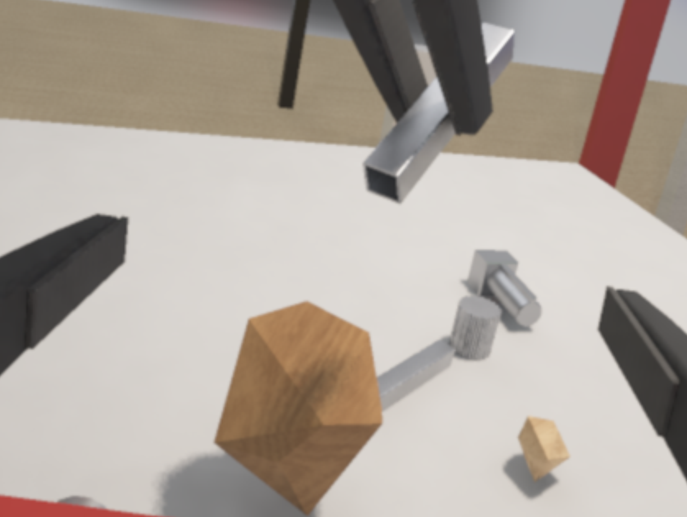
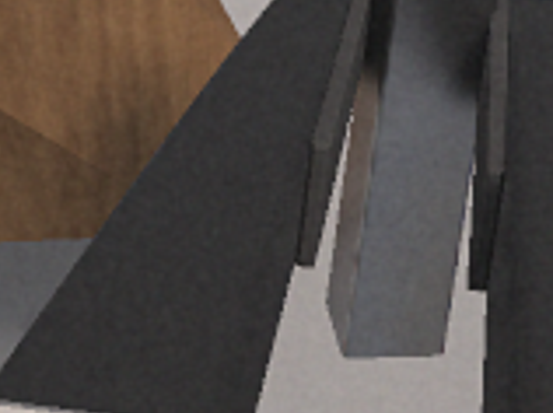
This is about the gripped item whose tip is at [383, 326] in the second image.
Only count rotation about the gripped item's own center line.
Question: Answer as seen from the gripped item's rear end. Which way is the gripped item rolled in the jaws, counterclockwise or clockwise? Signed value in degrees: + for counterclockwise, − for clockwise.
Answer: +16
